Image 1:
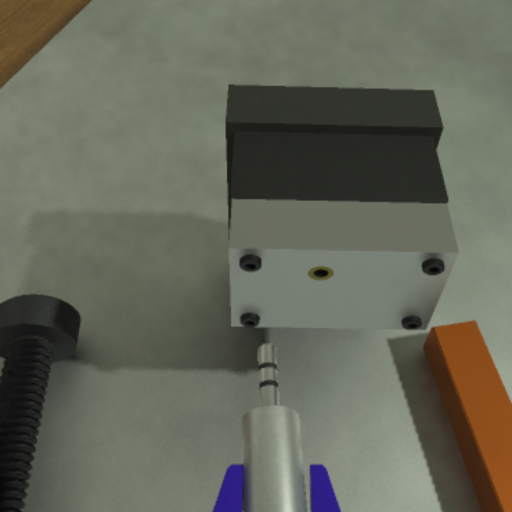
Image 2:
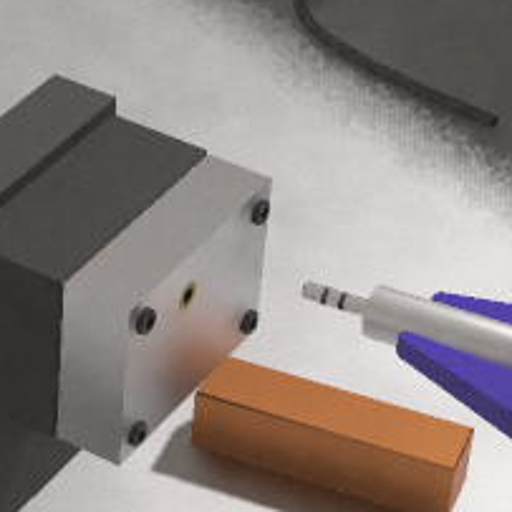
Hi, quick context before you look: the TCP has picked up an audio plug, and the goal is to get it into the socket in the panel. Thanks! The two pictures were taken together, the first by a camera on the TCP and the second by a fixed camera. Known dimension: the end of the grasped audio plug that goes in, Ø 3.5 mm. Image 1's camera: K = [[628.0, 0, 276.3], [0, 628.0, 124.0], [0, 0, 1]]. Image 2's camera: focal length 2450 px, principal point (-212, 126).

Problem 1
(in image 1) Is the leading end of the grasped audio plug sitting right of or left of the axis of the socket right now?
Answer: Left

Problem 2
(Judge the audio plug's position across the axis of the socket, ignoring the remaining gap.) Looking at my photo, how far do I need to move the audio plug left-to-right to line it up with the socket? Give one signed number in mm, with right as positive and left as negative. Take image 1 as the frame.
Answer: +12.6 mm

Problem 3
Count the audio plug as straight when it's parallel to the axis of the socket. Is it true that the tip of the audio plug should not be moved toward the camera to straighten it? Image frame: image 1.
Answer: No

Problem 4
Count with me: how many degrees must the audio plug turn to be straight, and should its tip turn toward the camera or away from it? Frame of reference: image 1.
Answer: 3 degrees, toward the camera.

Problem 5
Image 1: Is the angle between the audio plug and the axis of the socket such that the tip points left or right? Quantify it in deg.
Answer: 4 degrees left

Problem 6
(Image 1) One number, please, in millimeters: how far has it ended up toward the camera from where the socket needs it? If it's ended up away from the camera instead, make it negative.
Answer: +26.4 mm

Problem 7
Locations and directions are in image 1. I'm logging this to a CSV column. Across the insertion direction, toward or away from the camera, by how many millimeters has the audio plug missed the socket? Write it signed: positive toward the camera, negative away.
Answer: 26.4

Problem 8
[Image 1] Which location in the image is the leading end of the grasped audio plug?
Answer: (266, 346)

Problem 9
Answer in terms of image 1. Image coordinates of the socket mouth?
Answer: (320, 273)

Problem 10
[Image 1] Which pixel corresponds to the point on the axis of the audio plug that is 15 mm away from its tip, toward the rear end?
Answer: (270, 424)

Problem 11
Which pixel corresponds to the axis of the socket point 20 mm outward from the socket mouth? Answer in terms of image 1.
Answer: (325, 346)

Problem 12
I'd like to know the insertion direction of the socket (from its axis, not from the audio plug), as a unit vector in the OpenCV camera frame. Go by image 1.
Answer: [0.00, -0.71, 0.71]

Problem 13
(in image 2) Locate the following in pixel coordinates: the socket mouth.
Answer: (187, 295)

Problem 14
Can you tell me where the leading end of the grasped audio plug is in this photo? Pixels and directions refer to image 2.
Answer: (304, 289)

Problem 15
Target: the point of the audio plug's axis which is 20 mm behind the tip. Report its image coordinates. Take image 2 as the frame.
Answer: (402, 320)

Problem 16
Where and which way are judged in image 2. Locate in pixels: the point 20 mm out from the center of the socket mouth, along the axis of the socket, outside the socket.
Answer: (272, 331)

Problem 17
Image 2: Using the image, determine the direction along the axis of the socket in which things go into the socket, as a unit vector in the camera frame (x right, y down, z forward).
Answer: [-0.78, -0.33, 0.53]

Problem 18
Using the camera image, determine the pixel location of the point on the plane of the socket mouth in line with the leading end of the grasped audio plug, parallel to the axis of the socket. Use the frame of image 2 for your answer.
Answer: (158, 229)

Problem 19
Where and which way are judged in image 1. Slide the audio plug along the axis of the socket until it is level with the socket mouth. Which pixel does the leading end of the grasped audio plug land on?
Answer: (268, 213)

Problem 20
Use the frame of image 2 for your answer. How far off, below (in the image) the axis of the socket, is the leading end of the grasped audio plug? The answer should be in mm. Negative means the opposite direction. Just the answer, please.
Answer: -10.2

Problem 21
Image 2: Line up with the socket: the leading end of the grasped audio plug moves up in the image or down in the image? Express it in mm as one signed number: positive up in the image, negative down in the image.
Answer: -10.2

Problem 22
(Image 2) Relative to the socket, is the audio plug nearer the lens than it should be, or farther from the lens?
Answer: Nearer

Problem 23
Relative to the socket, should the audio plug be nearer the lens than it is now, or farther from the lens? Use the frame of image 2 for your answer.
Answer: Farther
